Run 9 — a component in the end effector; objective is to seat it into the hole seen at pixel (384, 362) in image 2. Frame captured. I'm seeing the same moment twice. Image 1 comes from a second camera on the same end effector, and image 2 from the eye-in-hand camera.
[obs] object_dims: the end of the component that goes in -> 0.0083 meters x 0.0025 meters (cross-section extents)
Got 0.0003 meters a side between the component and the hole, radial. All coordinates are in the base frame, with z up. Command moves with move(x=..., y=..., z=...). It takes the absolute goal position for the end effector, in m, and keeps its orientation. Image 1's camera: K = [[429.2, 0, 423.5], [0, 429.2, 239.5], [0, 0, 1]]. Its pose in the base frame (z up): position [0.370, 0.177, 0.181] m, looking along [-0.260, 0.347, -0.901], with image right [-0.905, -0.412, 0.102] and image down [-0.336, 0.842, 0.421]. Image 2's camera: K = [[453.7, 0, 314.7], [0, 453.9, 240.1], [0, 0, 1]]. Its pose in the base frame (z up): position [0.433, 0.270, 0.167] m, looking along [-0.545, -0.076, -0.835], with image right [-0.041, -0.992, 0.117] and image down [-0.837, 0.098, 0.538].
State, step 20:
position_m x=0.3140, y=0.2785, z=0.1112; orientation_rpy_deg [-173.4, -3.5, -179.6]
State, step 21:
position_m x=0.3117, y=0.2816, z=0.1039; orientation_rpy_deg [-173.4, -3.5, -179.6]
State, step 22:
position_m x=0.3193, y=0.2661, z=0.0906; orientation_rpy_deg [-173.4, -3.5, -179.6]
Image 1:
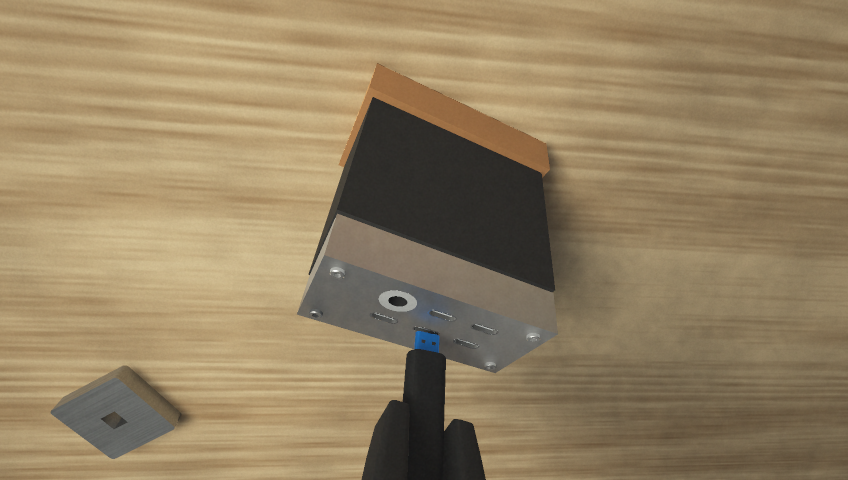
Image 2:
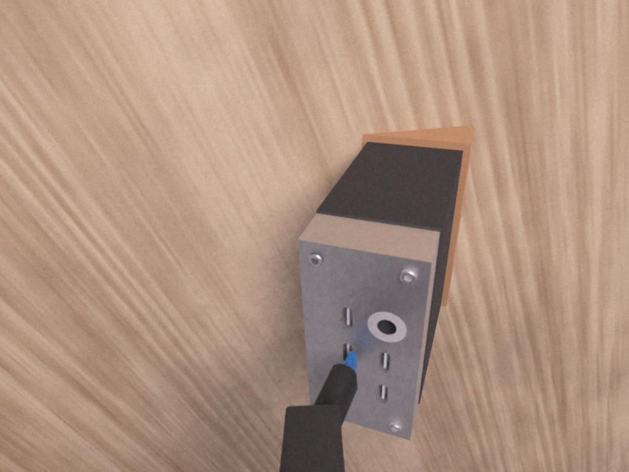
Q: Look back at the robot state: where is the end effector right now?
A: x=0.3193, y=0.2661, z=0.0906

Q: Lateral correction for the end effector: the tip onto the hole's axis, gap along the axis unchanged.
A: move(x=0.3188, y=0.2576, z=0.0950)

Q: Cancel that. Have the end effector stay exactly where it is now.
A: move(x=0.3193, y=0.2661, z=0.0906)
